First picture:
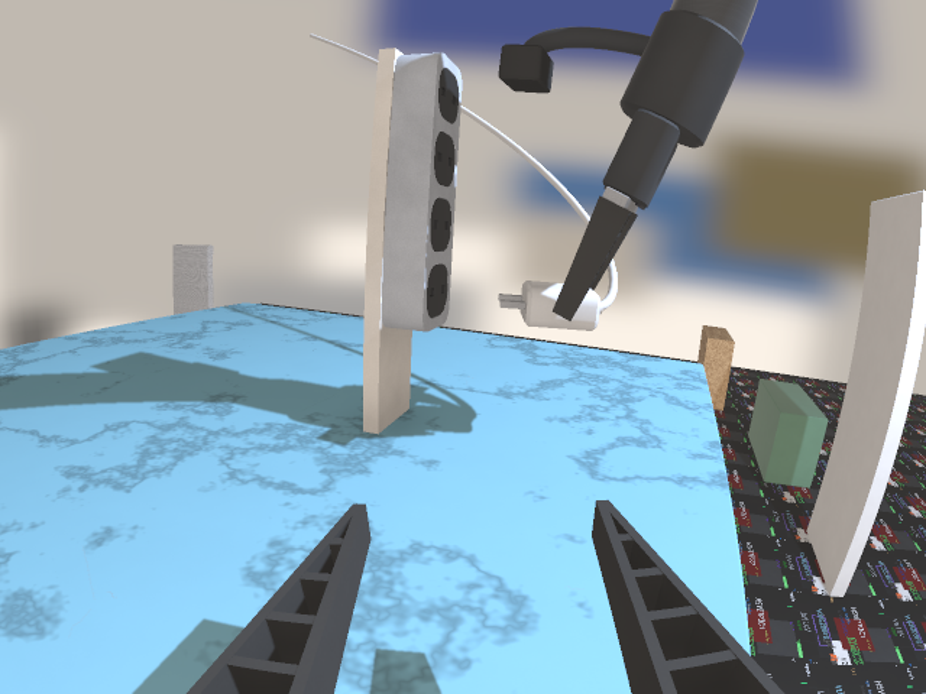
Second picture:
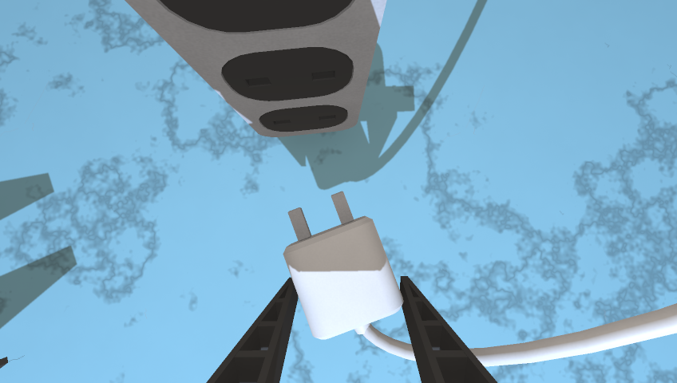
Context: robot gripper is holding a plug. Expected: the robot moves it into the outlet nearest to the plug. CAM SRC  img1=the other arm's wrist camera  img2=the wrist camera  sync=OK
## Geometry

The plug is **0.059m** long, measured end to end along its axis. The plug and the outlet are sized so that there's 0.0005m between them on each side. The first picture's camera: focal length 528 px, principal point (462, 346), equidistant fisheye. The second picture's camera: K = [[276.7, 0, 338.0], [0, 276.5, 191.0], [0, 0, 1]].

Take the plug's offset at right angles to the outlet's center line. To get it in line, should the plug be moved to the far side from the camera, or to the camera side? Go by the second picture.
To the camera side, 2.6 mm.
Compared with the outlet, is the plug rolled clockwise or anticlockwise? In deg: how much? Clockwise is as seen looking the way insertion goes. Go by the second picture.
Anticlockwise, 2 degrees
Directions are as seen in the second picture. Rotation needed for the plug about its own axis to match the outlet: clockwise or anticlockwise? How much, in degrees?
Clockwise, 2 degrees
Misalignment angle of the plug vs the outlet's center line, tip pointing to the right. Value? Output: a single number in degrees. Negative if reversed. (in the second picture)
-15
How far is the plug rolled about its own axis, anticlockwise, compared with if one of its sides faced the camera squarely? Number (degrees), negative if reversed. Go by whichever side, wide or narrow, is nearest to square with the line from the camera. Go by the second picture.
6
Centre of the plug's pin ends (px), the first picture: (499, 300)
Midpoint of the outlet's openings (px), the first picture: (438, 290)
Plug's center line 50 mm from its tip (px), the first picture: (578, 306)
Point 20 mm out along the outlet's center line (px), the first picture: (468, 293)
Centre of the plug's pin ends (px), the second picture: (315, 201)
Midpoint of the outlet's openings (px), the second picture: (304, 120)
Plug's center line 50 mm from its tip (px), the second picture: (352, 300)
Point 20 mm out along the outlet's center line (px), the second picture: (308, 160)
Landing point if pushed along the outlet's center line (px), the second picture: (307, 121)
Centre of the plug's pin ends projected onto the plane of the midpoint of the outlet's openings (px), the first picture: (438, 294)
